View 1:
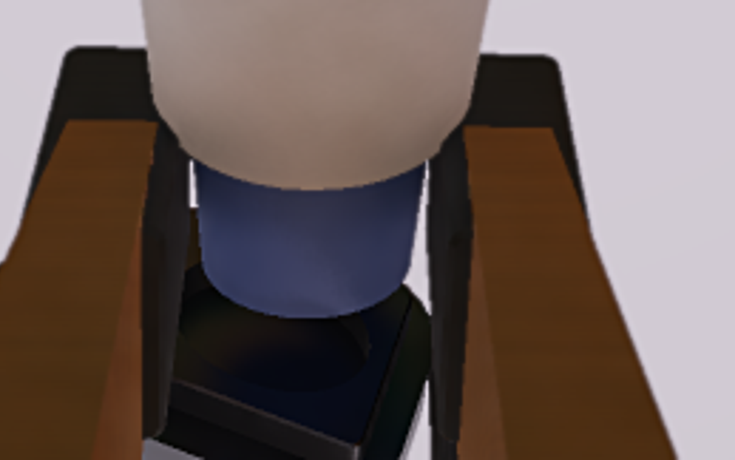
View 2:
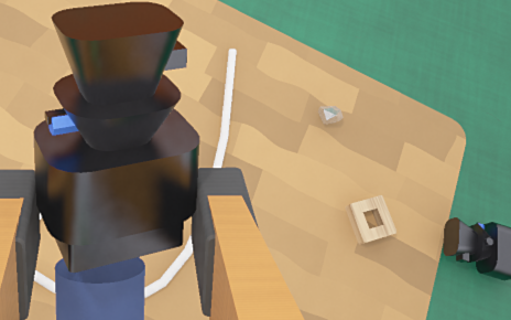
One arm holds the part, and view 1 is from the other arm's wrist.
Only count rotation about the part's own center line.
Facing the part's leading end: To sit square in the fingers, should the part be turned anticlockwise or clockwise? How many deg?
19.4 degrees anticlockwise
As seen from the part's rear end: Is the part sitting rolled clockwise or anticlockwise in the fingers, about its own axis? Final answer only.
anticlockwise
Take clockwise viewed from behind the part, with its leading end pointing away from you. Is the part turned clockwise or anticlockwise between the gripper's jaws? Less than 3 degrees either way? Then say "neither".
anticlockwise
